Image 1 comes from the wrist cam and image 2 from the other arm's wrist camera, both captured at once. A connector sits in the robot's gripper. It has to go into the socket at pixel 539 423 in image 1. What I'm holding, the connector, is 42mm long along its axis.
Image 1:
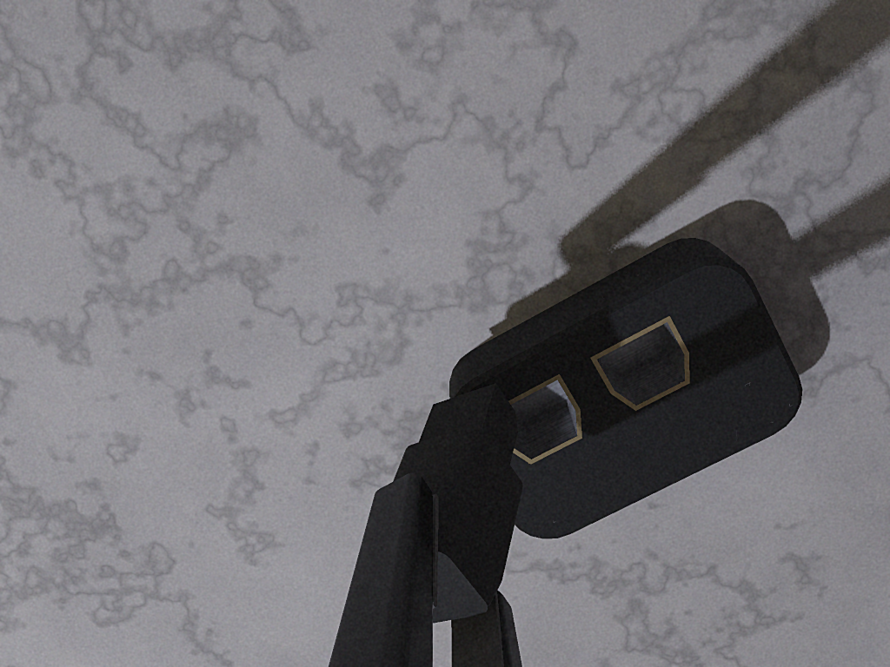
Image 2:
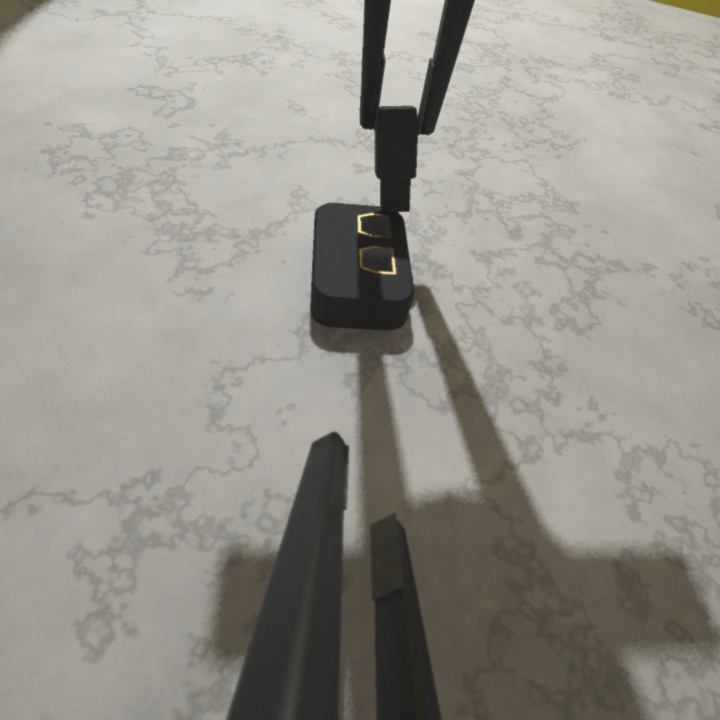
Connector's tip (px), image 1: (480, 415)
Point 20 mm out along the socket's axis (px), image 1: (550, 471)
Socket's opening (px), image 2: (374, 225)
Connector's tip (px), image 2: (394, 208)
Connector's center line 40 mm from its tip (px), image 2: (396, 113)
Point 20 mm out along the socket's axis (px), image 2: (380, 186)
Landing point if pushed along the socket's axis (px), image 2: (392, 215)
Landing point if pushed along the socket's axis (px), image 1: (479, 407)
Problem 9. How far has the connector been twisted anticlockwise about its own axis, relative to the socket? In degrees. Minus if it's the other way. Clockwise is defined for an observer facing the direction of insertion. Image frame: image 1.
0
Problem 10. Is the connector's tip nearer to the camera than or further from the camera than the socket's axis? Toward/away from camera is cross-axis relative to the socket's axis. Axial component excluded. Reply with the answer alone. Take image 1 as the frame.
Nearer
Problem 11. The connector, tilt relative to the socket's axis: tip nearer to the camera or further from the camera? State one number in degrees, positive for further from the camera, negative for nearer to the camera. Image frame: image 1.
-14
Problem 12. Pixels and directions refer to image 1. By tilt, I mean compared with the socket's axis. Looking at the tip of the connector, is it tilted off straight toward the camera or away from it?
Toward
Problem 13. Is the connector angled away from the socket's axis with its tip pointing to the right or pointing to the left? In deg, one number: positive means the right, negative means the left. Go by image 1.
+16
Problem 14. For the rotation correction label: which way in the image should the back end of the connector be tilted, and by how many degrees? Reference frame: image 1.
Right, 16°
